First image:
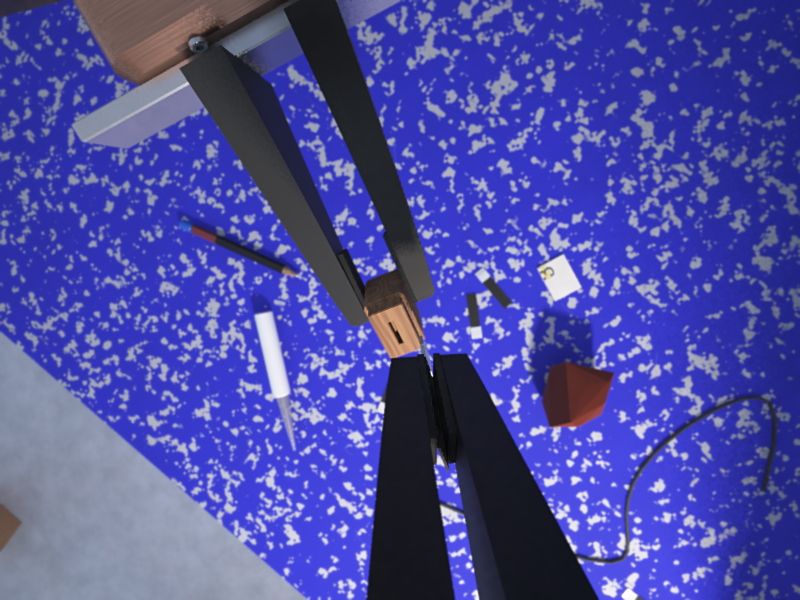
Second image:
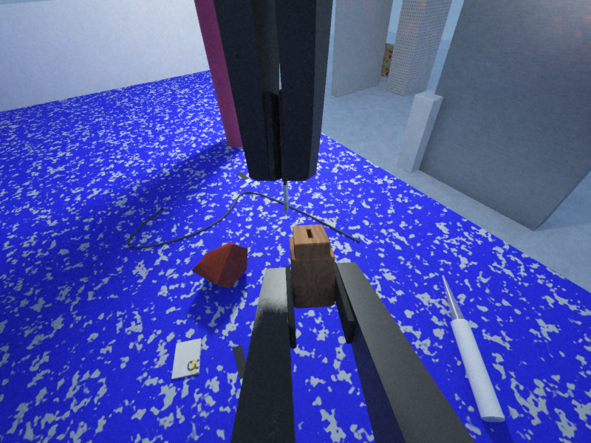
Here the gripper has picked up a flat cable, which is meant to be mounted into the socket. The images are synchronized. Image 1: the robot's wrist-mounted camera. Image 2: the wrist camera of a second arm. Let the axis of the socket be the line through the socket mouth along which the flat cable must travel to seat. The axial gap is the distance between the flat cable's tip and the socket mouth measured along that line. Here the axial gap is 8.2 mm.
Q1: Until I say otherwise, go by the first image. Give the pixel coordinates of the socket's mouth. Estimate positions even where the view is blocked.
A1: [395, 332]
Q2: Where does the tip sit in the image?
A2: [424, 346]
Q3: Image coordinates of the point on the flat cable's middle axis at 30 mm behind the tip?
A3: [437, 423]
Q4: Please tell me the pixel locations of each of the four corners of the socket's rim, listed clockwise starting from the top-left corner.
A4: [388, 323], [392, 321], [403, 342], [399, 343]
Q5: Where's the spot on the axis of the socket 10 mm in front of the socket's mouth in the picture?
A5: [397, 351]
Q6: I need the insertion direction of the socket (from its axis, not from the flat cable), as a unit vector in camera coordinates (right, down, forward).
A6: [-0.06, -0.49, 0.87]
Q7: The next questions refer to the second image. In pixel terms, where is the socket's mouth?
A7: [309, 233]
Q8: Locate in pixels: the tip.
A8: [286, 210]
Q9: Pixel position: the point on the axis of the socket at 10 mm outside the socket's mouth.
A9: [308, 206]
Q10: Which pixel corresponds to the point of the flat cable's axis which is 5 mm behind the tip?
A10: [286, 197]
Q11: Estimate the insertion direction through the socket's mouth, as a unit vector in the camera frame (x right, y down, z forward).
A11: [0.05, 0.95, 0.30]
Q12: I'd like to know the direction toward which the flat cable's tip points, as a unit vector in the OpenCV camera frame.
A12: [0.03, 0.96, 0.28]
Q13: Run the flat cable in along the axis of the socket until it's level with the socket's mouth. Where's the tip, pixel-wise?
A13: [287, 231]
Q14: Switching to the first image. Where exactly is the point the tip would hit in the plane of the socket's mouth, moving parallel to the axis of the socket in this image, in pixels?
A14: [421, 331]
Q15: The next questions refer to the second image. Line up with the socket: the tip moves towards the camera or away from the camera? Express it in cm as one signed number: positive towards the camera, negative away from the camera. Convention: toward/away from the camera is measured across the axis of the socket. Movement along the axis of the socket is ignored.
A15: 0.28
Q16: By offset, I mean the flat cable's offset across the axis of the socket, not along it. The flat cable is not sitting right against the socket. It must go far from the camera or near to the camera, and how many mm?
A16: Near to the camera, by 2.8 mm.
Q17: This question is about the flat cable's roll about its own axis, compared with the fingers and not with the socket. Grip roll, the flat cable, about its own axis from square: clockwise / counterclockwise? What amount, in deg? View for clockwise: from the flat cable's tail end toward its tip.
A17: Counterclockwise, 15°
